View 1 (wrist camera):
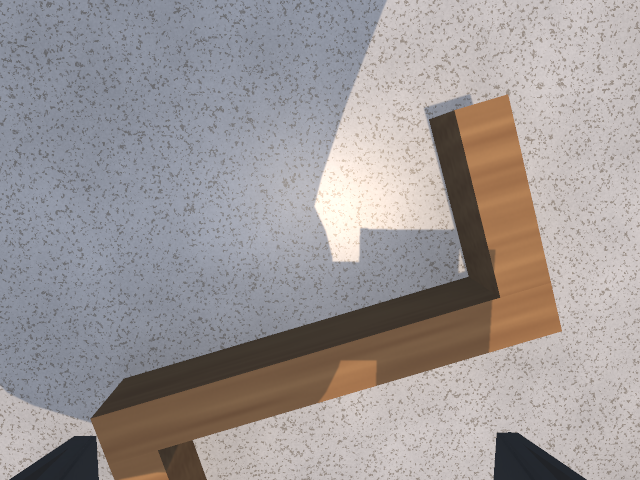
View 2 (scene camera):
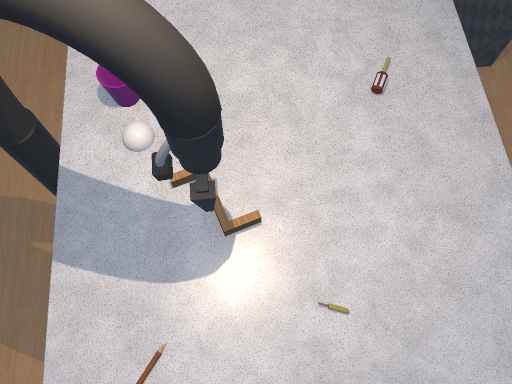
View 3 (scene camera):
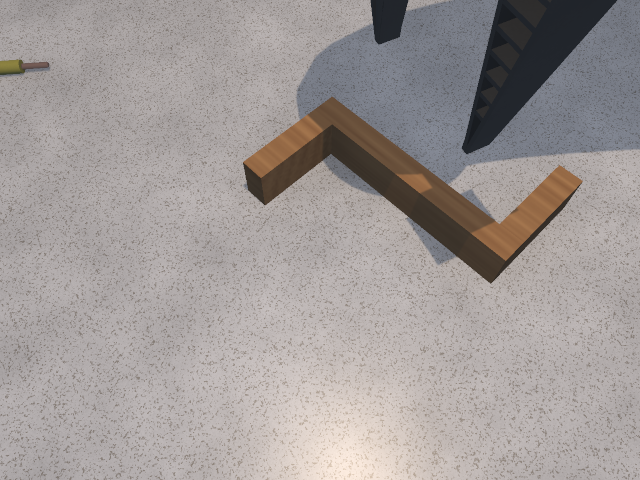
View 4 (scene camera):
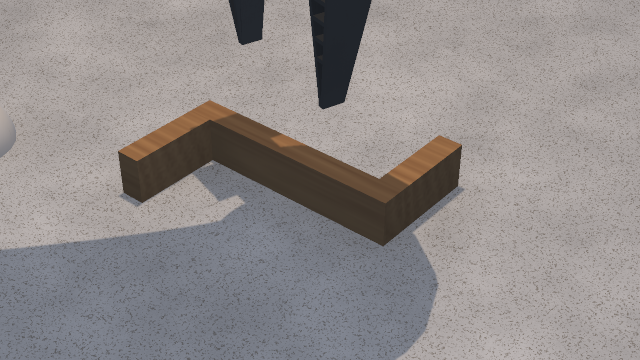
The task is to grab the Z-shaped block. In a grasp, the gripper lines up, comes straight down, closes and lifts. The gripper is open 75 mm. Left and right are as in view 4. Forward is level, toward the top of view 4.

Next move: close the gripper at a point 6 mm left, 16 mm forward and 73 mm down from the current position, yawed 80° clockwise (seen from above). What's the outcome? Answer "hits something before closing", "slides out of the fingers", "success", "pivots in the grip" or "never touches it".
success
